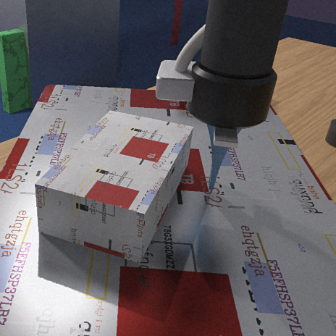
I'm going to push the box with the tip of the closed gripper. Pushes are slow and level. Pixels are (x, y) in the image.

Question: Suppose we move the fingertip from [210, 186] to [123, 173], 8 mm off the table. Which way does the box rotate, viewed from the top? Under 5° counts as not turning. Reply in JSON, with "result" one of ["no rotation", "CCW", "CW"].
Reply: {"result": "CCW"}

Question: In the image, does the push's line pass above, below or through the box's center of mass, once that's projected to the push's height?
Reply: Above it

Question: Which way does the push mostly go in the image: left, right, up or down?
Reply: left
